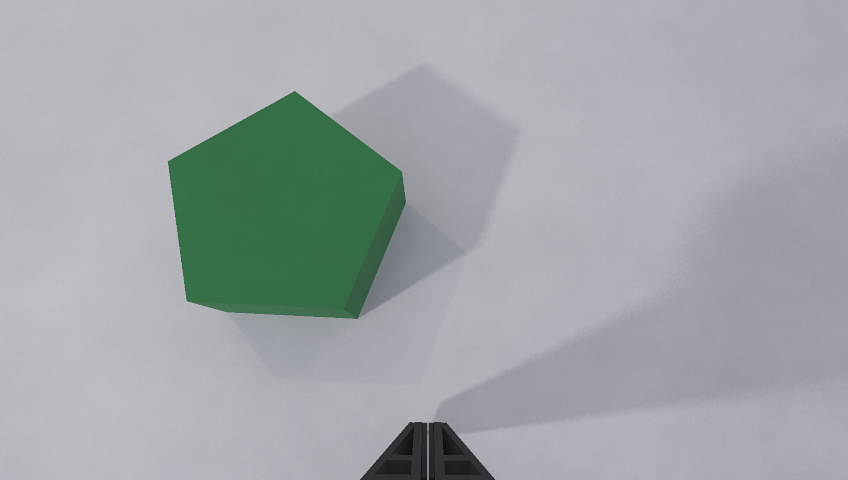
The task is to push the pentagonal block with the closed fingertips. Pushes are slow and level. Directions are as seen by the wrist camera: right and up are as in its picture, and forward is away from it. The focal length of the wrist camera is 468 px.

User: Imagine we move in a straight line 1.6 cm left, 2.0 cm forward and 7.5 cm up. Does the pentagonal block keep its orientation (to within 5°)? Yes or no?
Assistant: No

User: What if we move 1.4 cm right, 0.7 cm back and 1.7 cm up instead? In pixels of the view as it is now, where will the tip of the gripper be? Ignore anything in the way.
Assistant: (475, 383)

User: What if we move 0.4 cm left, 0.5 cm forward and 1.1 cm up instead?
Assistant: (413, 391)
